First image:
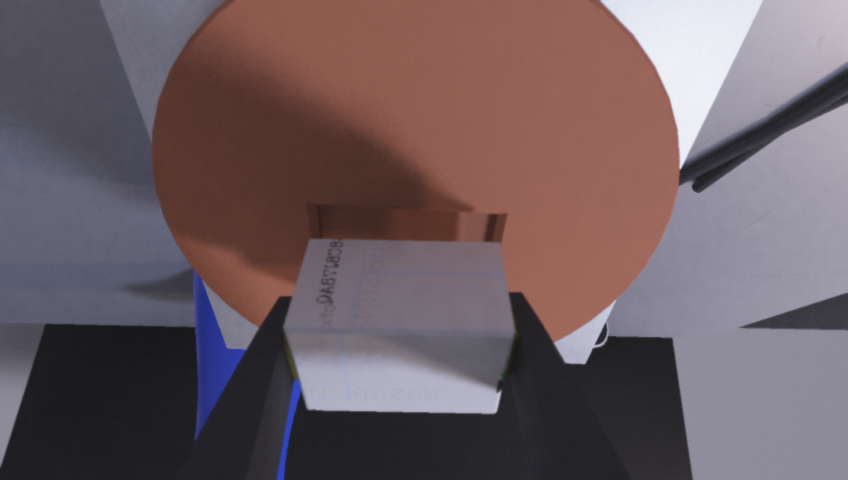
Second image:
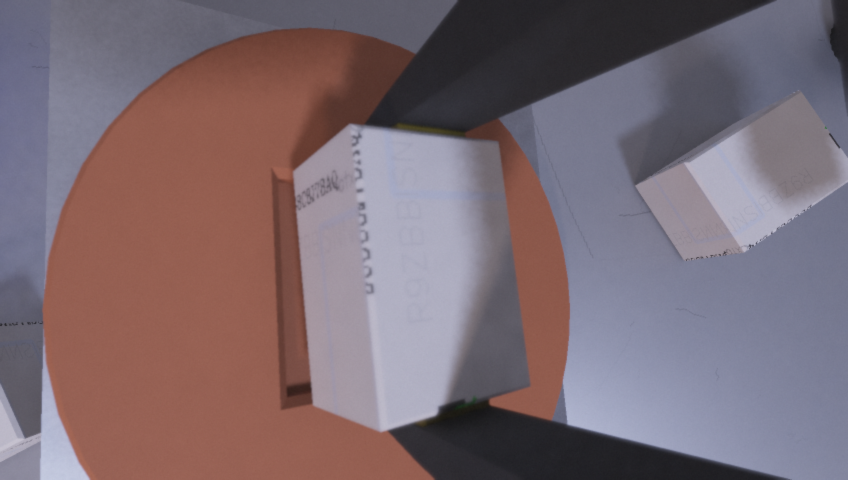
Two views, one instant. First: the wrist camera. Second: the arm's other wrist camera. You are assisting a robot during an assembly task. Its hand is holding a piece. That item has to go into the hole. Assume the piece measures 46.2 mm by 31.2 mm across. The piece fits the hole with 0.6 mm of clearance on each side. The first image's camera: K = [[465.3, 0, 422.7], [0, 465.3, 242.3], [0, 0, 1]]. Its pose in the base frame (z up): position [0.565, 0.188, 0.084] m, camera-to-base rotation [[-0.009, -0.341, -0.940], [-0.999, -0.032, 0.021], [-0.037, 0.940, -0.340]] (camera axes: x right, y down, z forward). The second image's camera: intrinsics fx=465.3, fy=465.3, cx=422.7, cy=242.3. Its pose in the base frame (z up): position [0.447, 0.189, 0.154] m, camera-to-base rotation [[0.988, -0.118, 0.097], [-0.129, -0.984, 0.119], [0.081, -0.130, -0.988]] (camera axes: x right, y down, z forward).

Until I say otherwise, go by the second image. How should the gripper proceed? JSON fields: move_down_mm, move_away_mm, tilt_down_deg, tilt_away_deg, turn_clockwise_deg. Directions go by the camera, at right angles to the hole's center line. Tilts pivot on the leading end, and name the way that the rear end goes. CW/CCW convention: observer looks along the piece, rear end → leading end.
{"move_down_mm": -0.4, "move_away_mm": 0.2, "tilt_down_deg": 0, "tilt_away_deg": 0, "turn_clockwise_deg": 2}
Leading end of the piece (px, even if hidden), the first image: (405, 282)
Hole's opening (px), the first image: (405, 259)
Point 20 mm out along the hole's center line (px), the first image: (402, 314)
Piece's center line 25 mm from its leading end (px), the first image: (401, 362)
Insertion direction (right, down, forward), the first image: [0.01, -0.66, 0.75]
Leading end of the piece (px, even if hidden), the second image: (371, 279)
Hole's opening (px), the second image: (354, 280)
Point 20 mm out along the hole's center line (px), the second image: (397, 272)
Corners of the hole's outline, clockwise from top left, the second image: (280, 176), (405, 186), (420, 374), (289, 398)
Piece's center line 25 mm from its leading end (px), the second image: (437, 267)
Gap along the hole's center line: 8.8 mm
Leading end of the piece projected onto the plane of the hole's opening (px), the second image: (353, 282)
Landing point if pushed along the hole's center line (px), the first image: (406, 260)

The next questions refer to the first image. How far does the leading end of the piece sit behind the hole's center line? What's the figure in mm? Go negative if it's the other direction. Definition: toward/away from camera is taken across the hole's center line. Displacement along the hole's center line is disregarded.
0.1
